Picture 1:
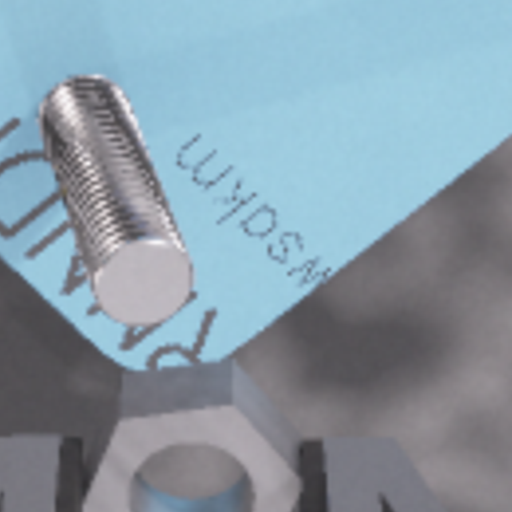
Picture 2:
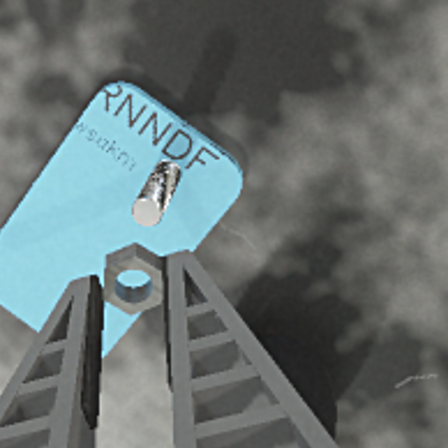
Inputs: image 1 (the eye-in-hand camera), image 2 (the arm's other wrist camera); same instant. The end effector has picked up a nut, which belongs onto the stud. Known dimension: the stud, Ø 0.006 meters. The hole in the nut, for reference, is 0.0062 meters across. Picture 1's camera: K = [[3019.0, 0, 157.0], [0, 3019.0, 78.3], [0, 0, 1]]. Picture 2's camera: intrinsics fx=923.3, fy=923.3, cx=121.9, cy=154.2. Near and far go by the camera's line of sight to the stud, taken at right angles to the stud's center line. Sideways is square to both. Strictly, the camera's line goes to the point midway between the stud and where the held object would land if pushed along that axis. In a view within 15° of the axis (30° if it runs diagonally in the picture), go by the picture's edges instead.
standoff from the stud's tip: 0.0189 m

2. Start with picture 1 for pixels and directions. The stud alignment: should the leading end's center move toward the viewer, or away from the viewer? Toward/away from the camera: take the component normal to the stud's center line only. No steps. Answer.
away

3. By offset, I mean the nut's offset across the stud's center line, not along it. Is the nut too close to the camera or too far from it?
Too close
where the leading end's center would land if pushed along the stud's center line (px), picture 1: (123,251)
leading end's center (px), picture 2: (133,270)
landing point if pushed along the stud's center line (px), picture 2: (156,223)
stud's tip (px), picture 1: (144,284)
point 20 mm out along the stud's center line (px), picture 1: (219,493)

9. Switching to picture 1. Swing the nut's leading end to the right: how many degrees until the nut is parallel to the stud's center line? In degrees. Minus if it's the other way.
-10

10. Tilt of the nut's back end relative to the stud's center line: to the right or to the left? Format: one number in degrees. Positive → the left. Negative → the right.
10
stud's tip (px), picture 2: (146,212)

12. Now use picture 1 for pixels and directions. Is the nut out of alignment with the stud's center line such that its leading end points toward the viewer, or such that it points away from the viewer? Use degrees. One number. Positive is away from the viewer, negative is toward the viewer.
9
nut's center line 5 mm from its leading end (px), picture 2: (133,286)
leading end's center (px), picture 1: (191,445)
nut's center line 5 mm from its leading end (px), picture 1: (191,496)

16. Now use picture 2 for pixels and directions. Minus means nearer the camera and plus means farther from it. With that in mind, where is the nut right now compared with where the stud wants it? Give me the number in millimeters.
+1.0 mm
